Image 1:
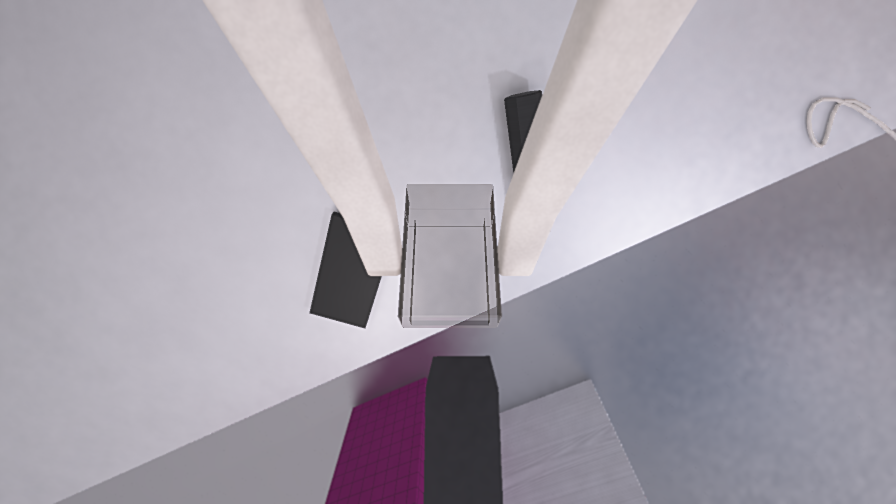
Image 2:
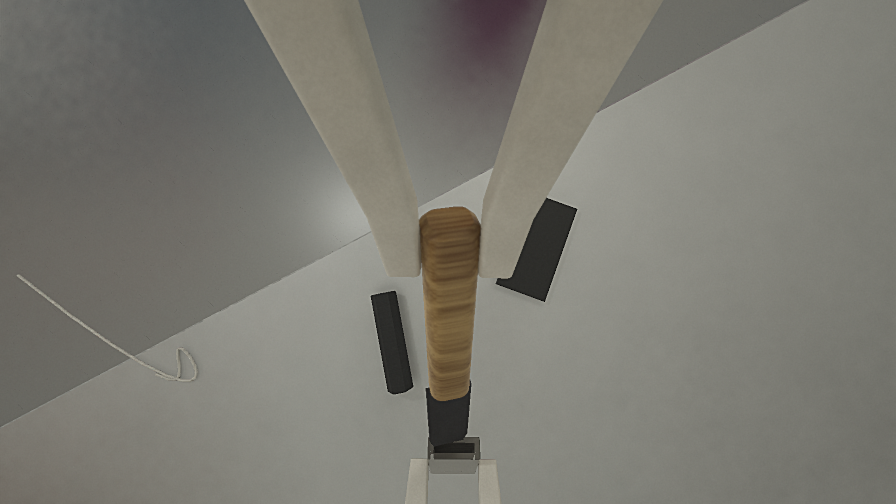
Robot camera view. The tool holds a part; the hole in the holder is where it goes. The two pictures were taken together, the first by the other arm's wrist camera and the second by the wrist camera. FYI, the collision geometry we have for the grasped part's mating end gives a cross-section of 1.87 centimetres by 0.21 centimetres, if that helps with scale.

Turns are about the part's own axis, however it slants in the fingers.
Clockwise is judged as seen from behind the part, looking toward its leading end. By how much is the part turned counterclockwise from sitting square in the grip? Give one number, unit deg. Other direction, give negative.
13
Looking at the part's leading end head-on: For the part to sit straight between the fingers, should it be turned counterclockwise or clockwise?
Counterclockwise
